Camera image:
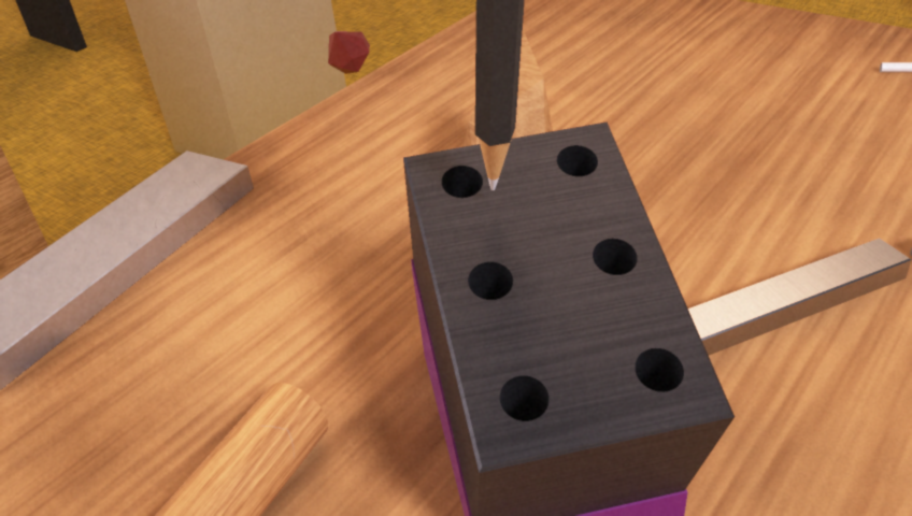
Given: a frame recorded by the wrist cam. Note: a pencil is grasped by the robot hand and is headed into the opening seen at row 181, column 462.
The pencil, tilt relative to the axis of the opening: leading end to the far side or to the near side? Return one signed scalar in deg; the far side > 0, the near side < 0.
0
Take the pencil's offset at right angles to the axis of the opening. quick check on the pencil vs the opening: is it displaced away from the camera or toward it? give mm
toward the camera, 8 mm
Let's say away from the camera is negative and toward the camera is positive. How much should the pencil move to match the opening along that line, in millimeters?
-8 mm
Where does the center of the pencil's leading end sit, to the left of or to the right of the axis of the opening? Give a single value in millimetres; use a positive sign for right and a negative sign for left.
+8
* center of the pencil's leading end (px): [492, 189]
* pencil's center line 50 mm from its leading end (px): [499, 32]
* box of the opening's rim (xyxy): [441, 165, 482, 198]
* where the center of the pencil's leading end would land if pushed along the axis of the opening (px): [492, 205]
